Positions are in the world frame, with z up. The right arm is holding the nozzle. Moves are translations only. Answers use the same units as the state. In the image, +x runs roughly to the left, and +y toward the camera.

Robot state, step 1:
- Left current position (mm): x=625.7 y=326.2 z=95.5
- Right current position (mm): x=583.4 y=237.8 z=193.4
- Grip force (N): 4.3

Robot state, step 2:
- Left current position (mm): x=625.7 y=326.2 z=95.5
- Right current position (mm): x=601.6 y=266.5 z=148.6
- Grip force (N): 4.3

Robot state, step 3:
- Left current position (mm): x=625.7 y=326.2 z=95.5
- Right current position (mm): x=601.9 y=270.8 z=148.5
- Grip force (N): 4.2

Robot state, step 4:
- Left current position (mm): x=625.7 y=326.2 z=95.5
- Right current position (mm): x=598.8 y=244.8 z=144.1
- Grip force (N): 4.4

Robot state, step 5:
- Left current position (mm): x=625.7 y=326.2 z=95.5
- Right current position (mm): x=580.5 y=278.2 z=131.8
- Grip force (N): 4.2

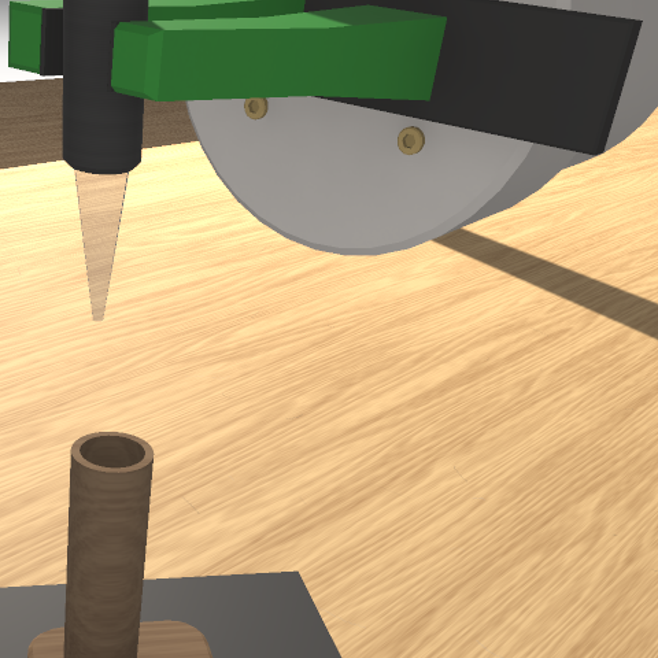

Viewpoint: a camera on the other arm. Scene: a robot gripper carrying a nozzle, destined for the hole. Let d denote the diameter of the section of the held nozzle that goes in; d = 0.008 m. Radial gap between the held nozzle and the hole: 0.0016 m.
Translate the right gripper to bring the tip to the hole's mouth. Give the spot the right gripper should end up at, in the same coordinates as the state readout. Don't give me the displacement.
x=577.3 y=273.7 z=106.1
